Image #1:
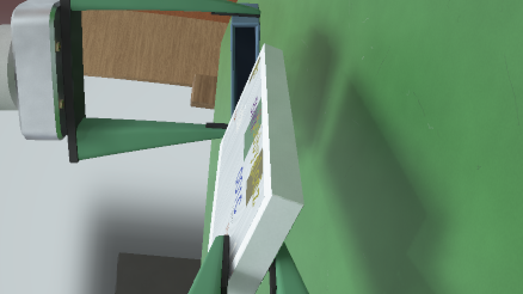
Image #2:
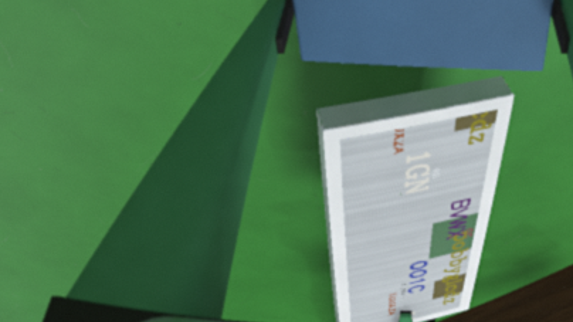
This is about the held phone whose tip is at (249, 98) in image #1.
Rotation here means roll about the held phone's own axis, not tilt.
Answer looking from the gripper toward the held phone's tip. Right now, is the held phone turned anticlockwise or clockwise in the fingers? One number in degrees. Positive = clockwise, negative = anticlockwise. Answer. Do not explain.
+22
